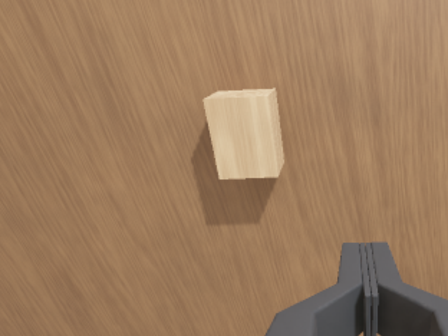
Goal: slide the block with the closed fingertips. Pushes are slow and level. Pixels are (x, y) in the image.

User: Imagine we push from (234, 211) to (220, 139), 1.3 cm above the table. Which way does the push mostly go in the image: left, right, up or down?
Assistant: up

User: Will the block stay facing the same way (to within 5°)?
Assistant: No.
